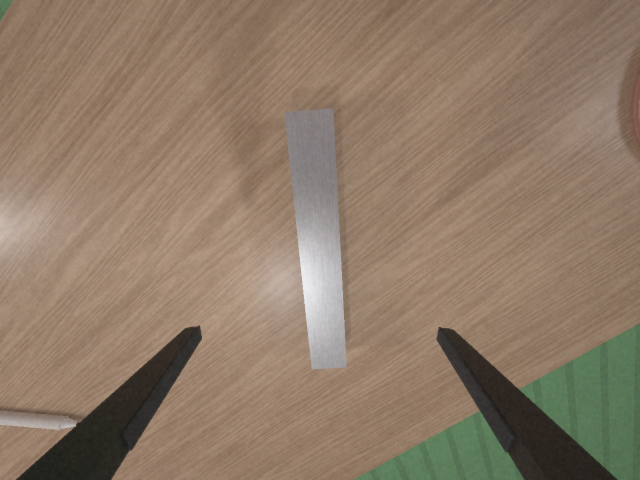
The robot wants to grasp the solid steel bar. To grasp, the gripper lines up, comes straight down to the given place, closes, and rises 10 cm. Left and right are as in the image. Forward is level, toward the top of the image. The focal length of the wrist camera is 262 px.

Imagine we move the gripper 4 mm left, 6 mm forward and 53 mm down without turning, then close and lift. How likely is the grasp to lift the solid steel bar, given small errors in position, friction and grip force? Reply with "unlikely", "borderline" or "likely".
likely

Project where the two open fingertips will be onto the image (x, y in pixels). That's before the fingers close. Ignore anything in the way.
[232, 261] and [391, 262]
